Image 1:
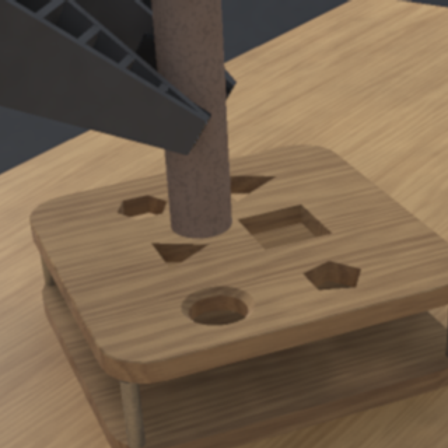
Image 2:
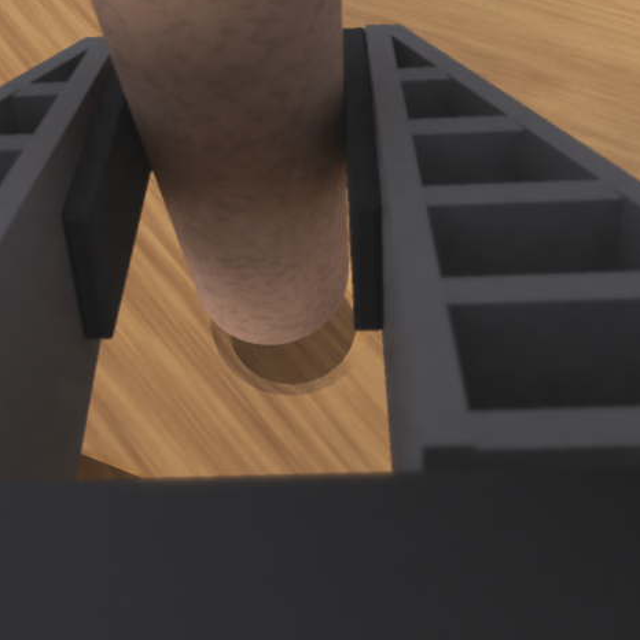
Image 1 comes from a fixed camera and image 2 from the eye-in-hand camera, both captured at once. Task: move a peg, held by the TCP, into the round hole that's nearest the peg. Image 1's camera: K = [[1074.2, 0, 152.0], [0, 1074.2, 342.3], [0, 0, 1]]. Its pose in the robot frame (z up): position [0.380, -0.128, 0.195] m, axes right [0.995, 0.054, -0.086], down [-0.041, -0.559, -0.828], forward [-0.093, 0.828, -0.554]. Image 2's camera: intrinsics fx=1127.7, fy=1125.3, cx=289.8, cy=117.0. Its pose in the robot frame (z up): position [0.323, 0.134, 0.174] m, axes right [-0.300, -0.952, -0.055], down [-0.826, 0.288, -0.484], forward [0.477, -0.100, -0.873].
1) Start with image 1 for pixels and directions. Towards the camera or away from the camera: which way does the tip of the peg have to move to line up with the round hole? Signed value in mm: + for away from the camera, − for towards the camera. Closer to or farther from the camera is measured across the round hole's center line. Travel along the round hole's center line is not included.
-1.9

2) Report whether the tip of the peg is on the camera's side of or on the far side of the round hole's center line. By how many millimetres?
far side, 1.9 mm
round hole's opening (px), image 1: (218, 305)
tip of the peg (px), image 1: (201, 223)
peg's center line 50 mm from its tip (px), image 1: (188, 40)
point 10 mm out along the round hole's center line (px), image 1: (216, 274)
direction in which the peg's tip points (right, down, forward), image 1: [0.09, 0.83, 0.55]
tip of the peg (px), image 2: (271, 270)
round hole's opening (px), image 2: (291, 315)
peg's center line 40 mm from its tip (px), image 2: (235, 77)
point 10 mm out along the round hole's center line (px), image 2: (286, 287)
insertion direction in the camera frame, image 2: [0.05, 0.48, 0.87]
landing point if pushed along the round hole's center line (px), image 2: (285, 342)
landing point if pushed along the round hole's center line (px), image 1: (206, 302)
